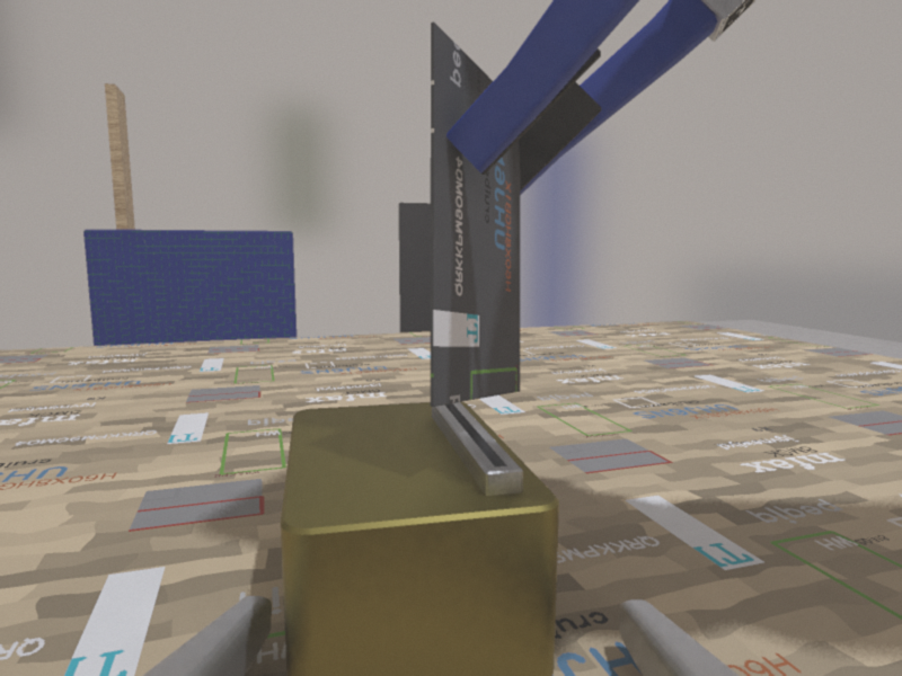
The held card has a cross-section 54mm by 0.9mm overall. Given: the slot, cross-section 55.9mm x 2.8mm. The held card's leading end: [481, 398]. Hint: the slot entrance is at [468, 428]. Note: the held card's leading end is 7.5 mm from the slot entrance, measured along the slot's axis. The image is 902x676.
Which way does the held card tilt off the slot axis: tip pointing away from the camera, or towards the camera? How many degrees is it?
towards, 10 deg
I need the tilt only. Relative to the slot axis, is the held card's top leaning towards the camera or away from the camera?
away
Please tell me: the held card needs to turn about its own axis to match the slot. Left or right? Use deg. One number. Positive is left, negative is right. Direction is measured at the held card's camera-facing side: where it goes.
-40
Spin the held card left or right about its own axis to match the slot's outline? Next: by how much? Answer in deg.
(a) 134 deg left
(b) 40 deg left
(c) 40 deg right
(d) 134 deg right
c
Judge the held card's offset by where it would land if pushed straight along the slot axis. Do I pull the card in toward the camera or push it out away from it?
Pull it in toward the camera, 2.0 mm.
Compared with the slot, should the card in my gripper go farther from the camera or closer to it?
It should go closer to the camera.
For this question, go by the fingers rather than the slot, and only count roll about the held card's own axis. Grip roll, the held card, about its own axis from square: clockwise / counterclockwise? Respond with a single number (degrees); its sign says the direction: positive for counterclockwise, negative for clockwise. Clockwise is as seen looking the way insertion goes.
-13
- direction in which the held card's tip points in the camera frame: [0.00, 1.00, -0.02]
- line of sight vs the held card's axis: 85 deg
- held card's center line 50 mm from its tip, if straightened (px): [484, 202]
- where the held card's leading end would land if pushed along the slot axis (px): [481, 426]
